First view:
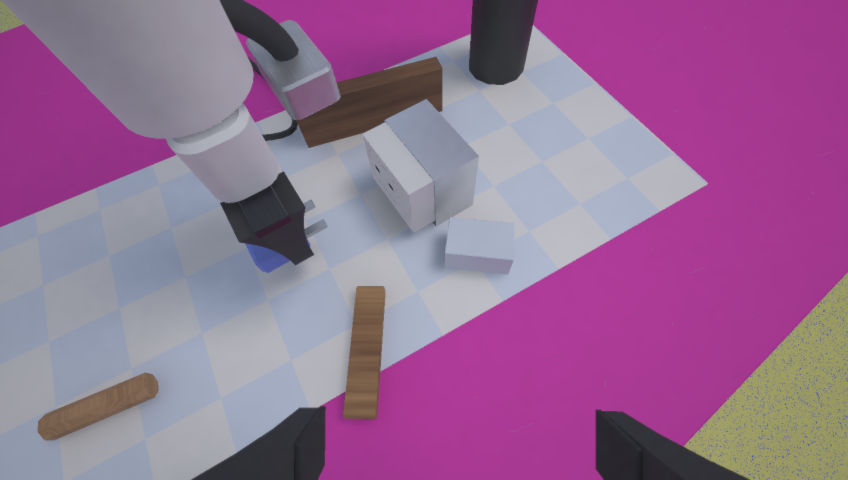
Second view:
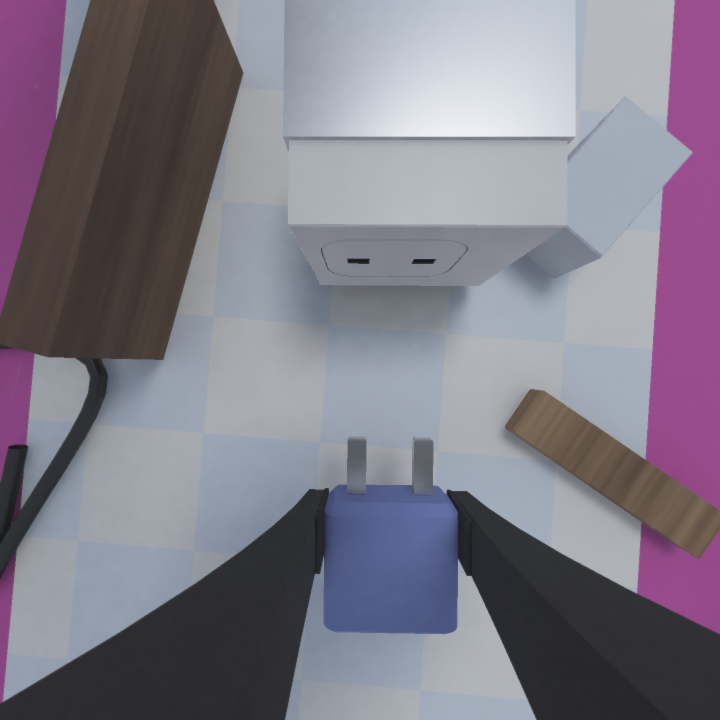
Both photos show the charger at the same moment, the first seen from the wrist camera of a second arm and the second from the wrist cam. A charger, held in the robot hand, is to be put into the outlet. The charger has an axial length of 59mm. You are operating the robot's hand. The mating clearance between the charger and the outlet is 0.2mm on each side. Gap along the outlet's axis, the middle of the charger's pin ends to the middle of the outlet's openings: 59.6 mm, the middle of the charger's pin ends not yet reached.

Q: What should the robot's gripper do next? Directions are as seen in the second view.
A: It's lined up and straight, so guide it straight in.
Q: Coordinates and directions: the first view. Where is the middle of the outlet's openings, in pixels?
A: (384, 177)
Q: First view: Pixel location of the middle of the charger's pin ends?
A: (319, 212)
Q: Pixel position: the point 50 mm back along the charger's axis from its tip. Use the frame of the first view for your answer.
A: (261, 244)
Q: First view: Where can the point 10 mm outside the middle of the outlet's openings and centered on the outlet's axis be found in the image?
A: (373, 183)
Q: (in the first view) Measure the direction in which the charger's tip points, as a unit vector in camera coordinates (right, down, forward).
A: [0.84, -0.50, 0.22]
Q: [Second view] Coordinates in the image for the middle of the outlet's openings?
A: (391, 261)
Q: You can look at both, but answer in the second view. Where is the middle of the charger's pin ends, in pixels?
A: (389, 438)
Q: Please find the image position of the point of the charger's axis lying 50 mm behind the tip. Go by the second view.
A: (388, 587)
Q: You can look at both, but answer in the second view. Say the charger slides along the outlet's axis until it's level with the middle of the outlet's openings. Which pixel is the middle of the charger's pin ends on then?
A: (391, 261)
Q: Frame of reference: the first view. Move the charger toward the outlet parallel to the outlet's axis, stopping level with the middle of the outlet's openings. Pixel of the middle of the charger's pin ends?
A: (384, 177)
